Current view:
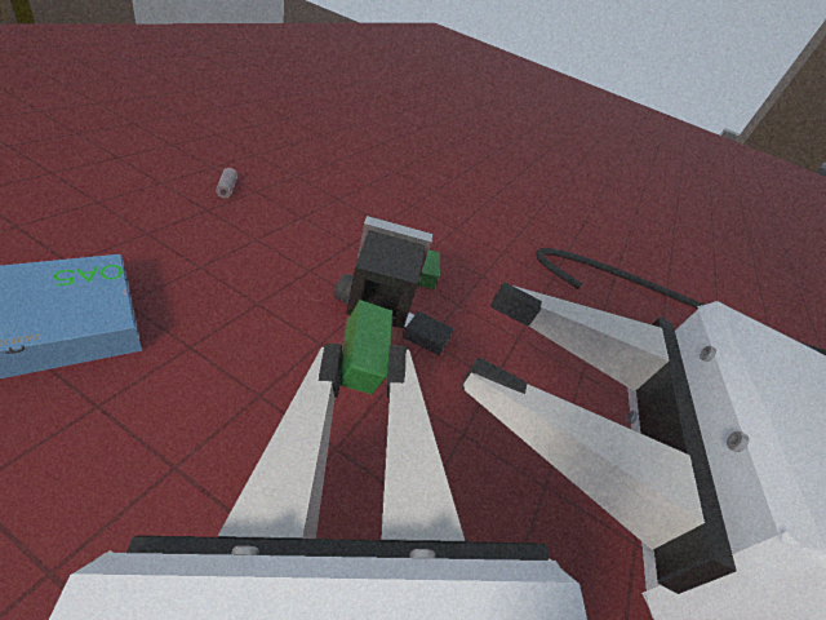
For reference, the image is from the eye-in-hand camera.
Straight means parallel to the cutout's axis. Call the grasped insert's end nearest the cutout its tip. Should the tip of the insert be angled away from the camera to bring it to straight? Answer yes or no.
yes
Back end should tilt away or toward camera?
toward
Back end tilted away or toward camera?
away
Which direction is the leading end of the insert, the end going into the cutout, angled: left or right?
left
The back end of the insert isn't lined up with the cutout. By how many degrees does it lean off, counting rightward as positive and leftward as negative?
+7°
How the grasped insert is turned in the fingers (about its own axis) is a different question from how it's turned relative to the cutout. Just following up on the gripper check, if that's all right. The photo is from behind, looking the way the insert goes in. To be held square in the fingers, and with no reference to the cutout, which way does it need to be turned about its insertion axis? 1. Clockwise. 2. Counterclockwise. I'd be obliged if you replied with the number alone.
2
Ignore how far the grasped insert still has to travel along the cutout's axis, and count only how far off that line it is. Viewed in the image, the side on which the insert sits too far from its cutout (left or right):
Left
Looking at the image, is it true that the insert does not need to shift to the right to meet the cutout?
No
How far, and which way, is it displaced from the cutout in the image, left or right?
2 mm left
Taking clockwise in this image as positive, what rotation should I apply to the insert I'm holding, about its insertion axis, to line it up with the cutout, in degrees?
-13°
